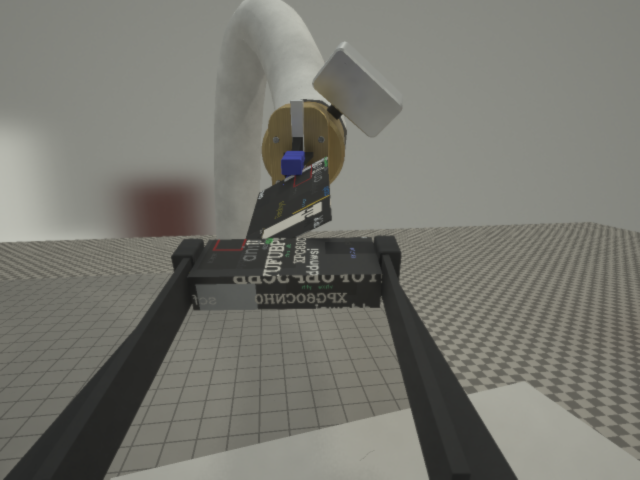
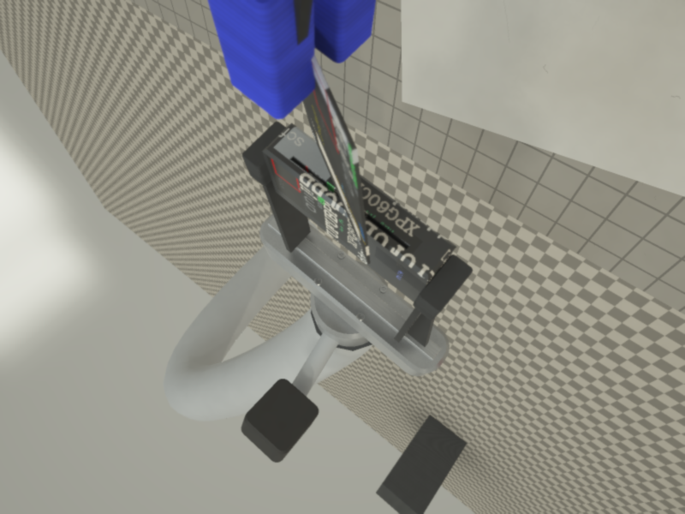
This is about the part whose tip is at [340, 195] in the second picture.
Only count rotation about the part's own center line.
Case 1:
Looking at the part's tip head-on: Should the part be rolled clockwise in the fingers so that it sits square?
yes
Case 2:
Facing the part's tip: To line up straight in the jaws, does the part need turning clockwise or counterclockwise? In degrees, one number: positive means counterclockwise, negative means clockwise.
-28
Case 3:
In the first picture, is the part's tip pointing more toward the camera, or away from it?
toward
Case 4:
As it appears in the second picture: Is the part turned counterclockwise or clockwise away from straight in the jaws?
clockwise
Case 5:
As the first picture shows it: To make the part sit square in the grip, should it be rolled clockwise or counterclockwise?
clockwise
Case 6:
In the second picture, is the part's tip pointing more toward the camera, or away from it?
away
